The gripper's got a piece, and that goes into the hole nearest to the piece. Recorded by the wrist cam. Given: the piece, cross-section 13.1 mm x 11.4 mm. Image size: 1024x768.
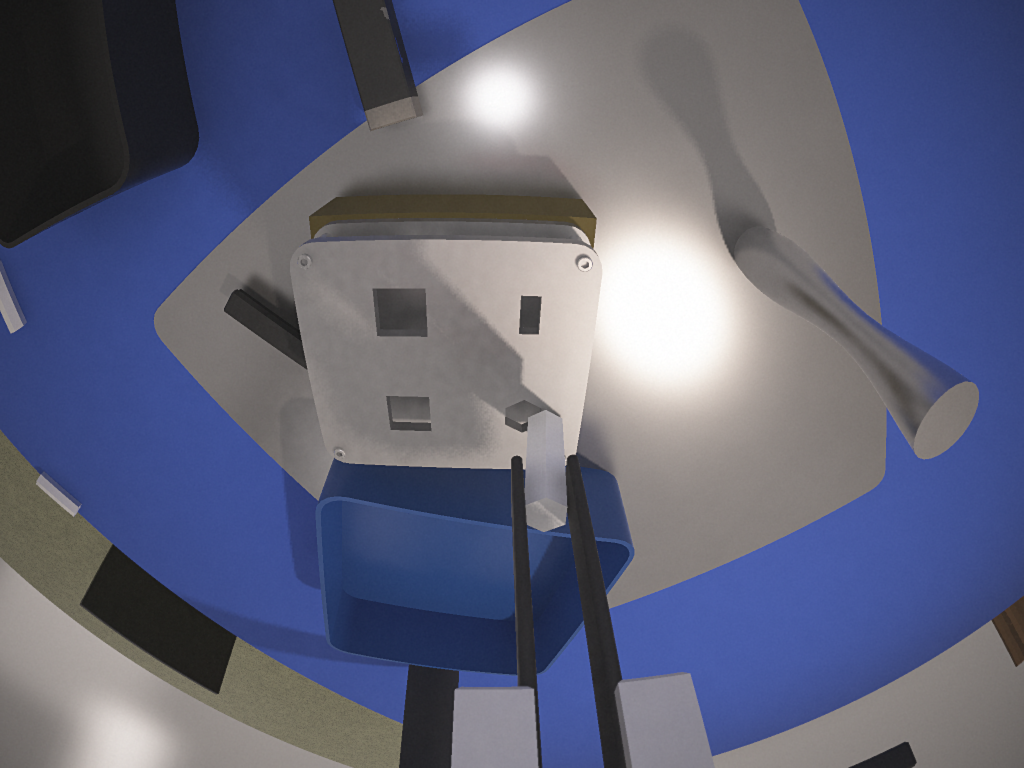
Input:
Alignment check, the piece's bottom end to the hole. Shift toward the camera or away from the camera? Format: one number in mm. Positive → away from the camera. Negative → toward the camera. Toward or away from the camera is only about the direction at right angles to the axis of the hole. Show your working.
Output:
Tip at (544, 426), hole at (523, 416)
Gap along the axis ≈ 0.8 mm
Pushed straight in, it lands at (544, 424)
Its miss has a component of 10.0 px away from the camera
Scale that way ≈ 2.36 px/mm
Offset = 10.0 / 2.36 = 4.2 mm
=> -4.2
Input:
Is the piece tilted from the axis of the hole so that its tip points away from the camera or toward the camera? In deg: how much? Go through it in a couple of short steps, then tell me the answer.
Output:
If it were straight, the piece would be seen about 39° from end-on
It's seen about 34° from end-on
Its rear end leans 39 - 34 = 5° toward the camera, so its tip points away from the camera
=> 5° away
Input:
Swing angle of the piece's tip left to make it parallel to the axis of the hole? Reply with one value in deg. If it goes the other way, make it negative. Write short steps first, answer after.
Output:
Tip at (544, 426)
30 mm back along its center line: (545, 485)
If it were straight, that would be at (552, 491)
The difference has a component of 7.1 px left
At about 3.5 px/mm, that's 7.1 / 3.5 = 2.0 mm
Its rear end leans asin(2.0 / 30) = 4° that way, so its tip points right
=> 4
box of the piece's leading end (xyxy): [527, 410, 562, 441]
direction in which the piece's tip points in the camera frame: [0.06, -0.49, 0.87]
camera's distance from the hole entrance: 16.2 cm
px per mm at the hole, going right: 3.0
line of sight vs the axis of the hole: 38°
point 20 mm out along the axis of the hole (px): (525, 457)
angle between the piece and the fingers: 5°
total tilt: 6°
